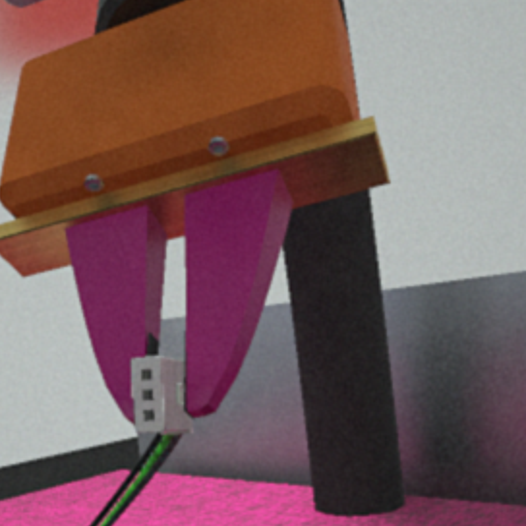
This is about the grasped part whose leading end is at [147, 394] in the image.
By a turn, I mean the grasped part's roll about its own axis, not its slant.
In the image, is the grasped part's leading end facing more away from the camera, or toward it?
Toward
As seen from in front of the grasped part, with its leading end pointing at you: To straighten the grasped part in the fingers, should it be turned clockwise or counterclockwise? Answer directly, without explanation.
Counterclockwise
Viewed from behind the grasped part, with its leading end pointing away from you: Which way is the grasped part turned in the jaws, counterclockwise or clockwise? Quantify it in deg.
5° counterclockwise
